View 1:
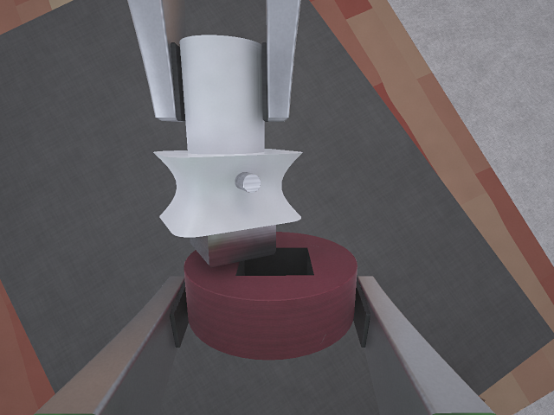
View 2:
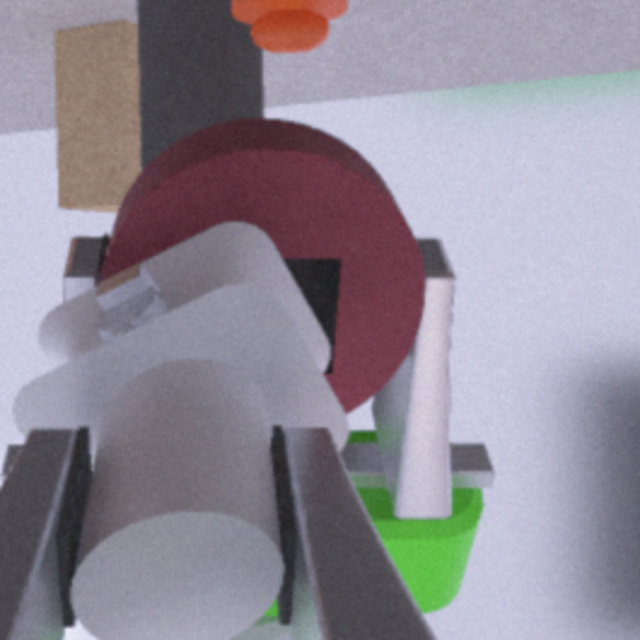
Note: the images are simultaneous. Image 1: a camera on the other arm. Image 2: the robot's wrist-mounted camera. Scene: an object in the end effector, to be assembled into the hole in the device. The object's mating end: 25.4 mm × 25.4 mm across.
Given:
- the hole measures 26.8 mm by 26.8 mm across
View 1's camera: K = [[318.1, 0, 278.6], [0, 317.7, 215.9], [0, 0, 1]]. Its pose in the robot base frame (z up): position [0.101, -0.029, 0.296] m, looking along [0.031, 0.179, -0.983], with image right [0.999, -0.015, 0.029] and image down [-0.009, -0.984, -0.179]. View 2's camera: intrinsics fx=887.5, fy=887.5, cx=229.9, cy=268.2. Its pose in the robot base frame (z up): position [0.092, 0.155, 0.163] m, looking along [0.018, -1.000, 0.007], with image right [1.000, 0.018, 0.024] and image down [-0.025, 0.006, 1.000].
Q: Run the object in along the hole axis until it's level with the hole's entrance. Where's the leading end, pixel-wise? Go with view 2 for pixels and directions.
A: (187, 304)
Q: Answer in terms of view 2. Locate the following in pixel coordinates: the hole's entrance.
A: (271, 318)
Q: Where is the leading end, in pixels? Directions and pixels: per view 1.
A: (231, 249)
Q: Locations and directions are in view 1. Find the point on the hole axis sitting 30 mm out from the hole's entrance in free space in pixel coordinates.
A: (275, 181)
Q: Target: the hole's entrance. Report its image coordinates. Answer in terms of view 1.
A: (275, 260)
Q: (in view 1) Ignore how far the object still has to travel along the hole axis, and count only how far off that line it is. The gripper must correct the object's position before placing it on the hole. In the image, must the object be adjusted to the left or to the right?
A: To the right
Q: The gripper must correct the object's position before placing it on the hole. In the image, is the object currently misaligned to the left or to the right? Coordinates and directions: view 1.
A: To the left
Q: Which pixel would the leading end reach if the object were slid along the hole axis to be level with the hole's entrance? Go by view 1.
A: (231, 257)
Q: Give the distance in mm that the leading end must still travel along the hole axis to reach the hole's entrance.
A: 2.9 mm
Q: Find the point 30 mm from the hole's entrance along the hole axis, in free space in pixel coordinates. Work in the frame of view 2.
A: (283, 402)
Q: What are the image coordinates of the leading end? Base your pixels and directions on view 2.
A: (186, 311)
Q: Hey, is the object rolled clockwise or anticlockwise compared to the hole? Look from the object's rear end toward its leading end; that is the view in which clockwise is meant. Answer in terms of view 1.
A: anticlockwise
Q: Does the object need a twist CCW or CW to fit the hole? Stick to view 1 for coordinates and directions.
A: It needs a 29° twist CW.
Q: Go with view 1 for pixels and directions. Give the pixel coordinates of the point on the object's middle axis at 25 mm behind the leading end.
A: (228, 186)
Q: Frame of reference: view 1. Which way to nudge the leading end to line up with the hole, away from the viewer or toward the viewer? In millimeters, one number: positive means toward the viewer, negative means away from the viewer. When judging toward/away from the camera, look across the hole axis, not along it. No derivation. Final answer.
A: 4.7
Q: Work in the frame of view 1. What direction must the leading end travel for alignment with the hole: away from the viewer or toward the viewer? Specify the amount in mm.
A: 4.7 mm toward
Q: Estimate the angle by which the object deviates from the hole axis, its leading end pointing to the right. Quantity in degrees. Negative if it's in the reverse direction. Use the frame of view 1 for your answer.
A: 0
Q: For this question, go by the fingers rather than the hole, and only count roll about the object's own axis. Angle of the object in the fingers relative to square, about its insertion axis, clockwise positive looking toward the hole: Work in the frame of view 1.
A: -29°
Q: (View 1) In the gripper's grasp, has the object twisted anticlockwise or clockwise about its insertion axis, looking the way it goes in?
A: Anticlockwise
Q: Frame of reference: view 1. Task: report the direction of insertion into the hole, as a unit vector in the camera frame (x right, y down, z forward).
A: [0.00, 0.97, 0.26]
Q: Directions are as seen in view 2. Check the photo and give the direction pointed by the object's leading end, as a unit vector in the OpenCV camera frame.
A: [-0.03, -0.43, 0.90]
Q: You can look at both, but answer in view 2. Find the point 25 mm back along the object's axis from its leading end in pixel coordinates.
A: (184, 380)
